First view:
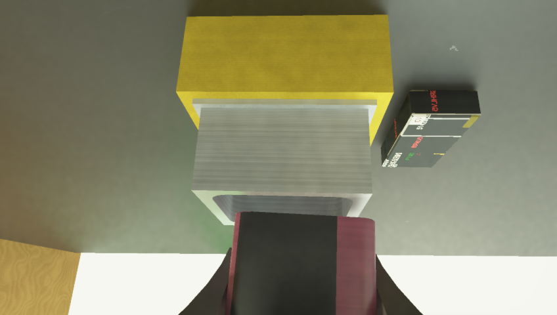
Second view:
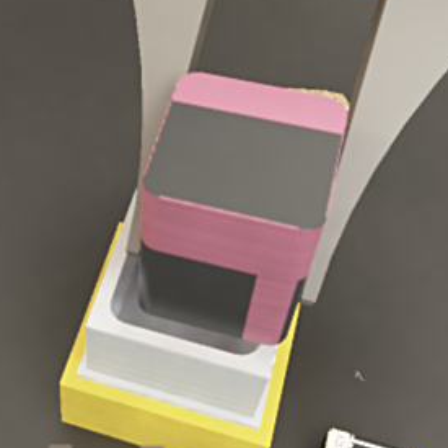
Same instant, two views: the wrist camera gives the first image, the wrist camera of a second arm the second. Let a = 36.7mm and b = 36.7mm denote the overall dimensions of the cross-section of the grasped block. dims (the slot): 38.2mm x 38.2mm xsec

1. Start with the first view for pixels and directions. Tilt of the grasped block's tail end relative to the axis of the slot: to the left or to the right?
Left

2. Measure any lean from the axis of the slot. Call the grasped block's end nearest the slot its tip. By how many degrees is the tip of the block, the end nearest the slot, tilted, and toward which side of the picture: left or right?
2° to the right

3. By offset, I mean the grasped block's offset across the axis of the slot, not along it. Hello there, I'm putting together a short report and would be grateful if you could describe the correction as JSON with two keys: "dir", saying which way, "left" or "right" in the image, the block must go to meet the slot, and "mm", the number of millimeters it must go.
{"dir": "left", "mm": 6.1}

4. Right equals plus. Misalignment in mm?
6.1 mm

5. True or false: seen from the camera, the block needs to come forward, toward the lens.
False
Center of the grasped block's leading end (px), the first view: (303, 227)
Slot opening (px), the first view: (284, 212)
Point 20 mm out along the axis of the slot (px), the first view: (281, 281)
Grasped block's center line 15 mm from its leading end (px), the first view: (301, 280)
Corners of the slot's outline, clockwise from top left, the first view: (208, 194), (355, 197), (341, 226), (232, 223)
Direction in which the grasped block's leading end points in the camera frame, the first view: [0.07, -0.93, 0.35]
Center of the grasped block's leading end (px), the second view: (224, 269)
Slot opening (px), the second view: (197, 276)
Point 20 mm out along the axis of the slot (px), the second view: (206, 230)
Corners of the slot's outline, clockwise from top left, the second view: (145, 201), (286, 236), (257, 360), (104, 317)
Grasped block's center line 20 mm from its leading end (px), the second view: (233, 221)
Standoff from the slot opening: 4.7 mm
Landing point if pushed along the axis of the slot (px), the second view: (222, 279)
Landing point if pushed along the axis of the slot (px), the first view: (304, 212)
